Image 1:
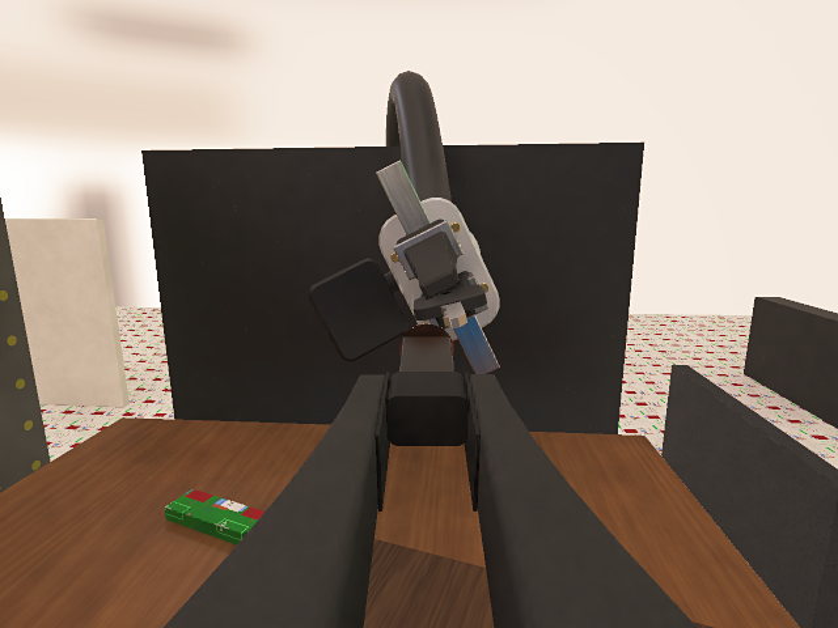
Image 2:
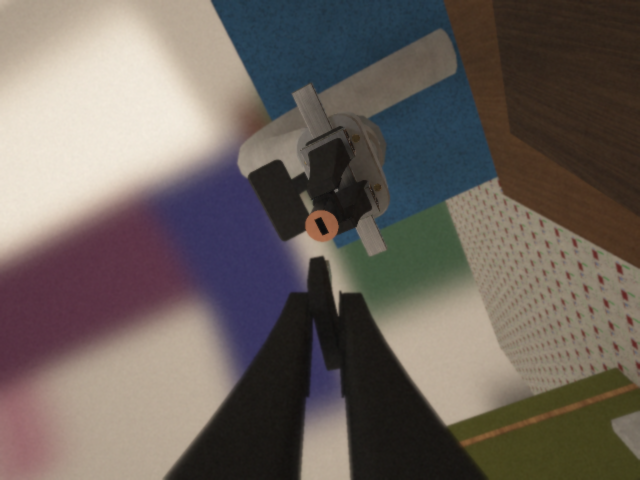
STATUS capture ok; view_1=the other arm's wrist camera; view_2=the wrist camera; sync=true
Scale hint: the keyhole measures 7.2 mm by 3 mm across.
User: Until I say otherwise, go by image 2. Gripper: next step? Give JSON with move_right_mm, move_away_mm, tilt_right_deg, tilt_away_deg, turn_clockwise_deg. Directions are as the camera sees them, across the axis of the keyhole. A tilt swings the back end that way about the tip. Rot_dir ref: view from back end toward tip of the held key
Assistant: {"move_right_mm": -5.3, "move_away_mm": -5.7, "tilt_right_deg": -5, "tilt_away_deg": 5, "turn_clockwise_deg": -14}

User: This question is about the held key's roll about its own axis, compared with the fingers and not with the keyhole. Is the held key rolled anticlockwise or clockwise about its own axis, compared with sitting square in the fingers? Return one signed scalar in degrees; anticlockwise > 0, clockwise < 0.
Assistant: 13

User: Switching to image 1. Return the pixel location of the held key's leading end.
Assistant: (455, 323)

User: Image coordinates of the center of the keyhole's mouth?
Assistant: (426, 349)

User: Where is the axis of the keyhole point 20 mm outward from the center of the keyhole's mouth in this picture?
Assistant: (426, 321)

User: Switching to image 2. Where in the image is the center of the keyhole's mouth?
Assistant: (321, 226)

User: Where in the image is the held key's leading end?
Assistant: (325, 263)

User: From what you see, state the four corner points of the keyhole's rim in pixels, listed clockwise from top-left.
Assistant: (314, 219), (321, 216), (329, 232), (322, 235)

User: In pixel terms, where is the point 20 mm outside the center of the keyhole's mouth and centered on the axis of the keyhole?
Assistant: (314, 245)

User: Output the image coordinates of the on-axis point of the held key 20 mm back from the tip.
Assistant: (325, 288)

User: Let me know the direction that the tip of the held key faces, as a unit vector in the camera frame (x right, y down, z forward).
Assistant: [0.01, -0.30, 0.95]

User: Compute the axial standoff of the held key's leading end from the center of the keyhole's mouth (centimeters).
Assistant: 1.87

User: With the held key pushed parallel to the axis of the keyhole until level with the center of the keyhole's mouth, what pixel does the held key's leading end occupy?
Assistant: (330, 243)

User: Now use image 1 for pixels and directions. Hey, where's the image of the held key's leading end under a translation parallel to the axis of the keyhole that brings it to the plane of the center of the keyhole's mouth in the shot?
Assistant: (460, 350)
